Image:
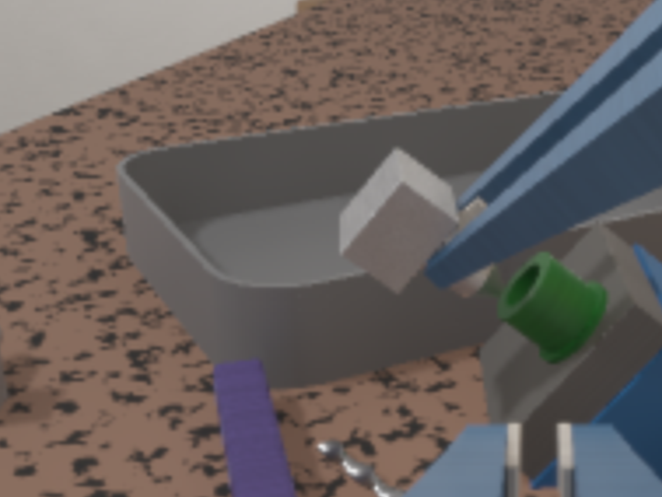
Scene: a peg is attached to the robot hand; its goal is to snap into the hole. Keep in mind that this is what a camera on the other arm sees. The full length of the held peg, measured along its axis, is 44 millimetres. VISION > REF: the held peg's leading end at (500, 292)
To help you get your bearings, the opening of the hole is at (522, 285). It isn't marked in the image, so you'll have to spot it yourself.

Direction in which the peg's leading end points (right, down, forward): [0.75, 0.54, 0.39]
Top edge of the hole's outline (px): (538, 264)

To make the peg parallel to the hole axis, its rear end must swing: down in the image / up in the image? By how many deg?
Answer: Up, 1°
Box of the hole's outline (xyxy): [505, 263, 540, 306]
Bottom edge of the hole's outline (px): (507, 306)
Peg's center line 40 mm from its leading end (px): (380, 207)

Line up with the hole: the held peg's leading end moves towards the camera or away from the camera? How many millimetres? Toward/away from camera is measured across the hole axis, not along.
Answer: Can't tell exactly from this view: somewhere between 9 mm towards and 3 mm away. A closer look or another angle would help.
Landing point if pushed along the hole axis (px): (508, 298)
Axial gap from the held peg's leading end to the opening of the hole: 3 mm
